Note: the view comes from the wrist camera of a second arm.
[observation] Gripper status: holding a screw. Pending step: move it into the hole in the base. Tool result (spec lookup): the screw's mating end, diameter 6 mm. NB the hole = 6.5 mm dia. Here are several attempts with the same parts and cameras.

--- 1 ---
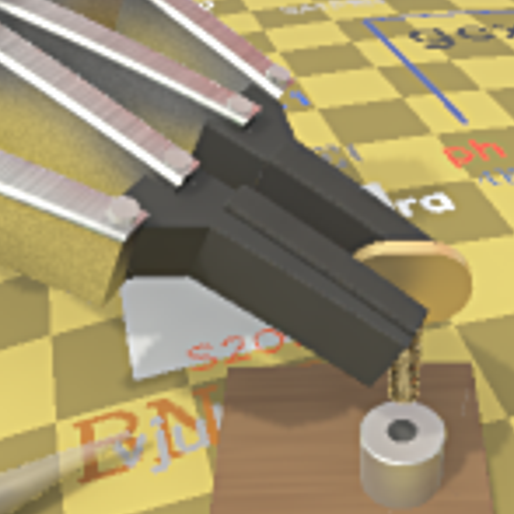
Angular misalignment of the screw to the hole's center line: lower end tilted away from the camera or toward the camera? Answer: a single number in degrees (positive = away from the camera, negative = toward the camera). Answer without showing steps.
0
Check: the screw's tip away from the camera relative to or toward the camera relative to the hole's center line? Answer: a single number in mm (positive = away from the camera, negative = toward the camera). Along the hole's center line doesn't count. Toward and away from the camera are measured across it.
0
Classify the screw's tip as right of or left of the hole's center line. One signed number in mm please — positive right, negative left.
0
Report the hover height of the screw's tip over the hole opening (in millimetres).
11 mm

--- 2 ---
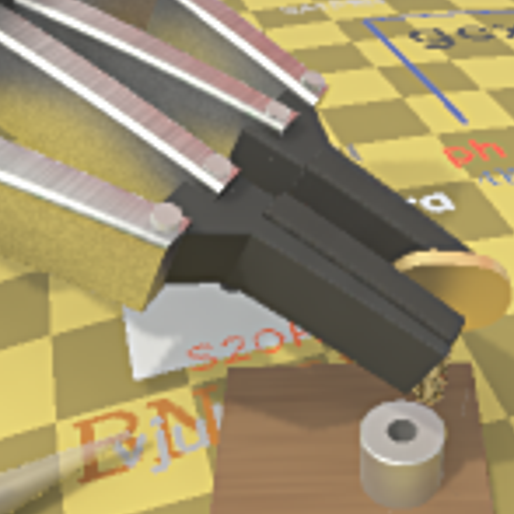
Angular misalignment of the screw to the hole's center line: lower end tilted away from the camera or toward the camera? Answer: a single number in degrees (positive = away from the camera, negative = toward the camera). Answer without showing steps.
4
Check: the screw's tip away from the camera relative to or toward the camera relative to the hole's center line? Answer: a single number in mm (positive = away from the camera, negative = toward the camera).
2
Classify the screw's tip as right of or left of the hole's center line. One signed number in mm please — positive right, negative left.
5
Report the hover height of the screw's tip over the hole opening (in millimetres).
9 mm

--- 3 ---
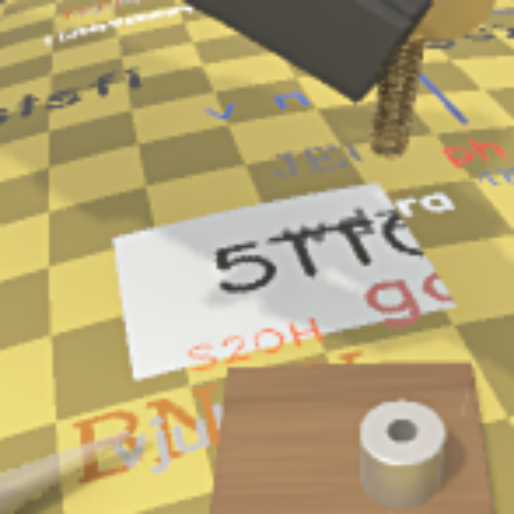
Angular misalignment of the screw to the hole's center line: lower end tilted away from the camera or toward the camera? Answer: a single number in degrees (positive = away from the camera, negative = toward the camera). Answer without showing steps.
2
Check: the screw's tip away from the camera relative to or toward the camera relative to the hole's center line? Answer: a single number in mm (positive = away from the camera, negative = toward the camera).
1
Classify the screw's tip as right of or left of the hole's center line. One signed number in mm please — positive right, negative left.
-4
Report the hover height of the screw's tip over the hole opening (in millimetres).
63 mm

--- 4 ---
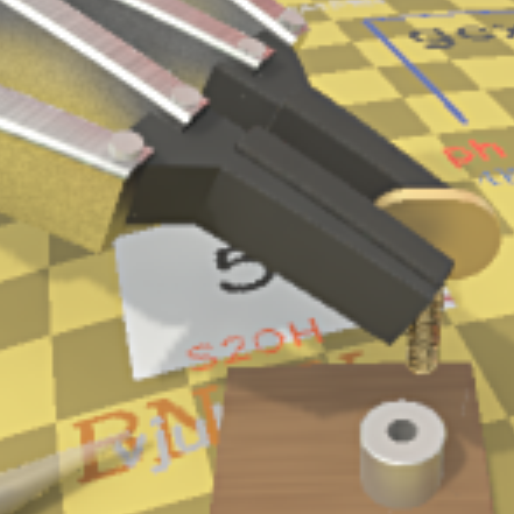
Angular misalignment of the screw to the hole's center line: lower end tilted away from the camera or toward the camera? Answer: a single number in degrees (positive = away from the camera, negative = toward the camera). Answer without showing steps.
-2
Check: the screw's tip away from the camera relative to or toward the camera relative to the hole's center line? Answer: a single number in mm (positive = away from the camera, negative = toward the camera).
-3
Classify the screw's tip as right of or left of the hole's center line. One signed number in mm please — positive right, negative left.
3
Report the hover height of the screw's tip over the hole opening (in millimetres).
23 mm

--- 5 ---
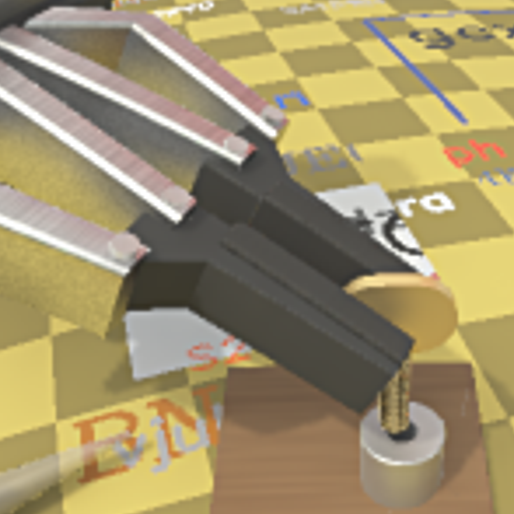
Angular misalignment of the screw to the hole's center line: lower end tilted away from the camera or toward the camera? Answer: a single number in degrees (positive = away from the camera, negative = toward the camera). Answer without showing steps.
-2
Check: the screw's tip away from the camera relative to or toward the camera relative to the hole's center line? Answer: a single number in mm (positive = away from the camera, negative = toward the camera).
0
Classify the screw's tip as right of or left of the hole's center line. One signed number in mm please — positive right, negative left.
-2
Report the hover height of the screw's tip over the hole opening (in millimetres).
2 mm

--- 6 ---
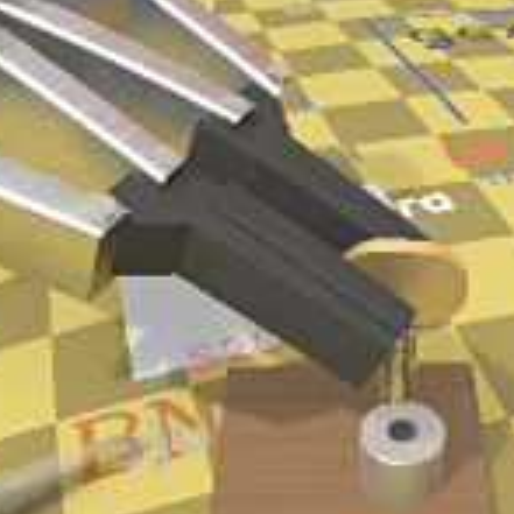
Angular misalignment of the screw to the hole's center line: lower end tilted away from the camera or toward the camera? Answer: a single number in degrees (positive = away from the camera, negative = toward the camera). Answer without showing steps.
1
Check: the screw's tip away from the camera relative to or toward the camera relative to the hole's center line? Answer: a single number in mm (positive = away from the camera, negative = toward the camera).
-3
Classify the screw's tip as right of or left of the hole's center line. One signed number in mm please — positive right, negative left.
-1
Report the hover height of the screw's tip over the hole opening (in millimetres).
13 mm

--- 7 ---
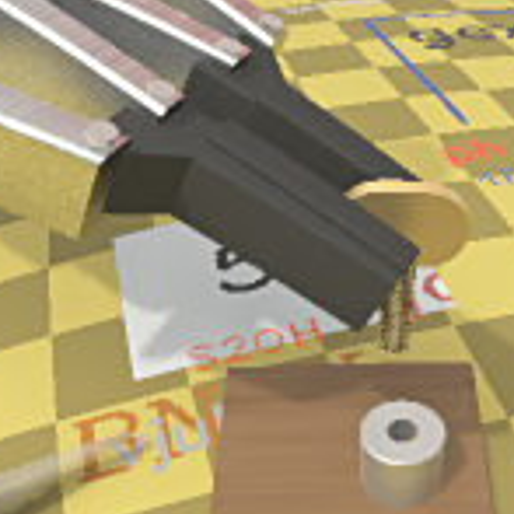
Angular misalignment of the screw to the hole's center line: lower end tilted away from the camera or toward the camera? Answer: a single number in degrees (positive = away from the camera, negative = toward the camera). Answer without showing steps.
2
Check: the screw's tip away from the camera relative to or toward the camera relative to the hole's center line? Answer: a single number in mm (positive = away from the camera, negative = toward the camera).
2
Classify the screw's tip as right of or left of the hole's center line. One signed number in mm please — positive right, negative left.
-2
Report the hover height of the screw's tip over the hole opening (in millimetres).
22 mm

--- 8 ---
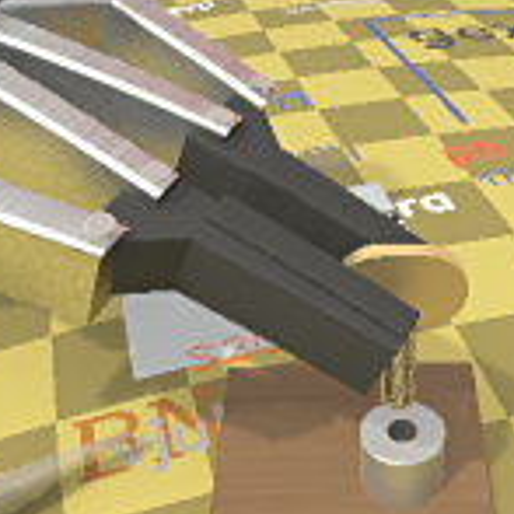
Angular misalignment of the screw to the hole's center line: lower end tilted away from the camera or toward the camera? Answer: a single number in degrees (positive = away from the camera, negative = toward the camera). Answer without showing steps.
0
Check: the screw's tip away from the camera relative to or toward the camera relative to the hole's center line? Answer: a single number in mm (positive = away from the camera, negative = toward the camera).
-3
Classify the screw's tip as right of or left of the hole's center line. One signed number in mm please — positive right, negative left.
-1
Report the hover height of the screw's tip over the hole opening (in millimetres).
12 mm
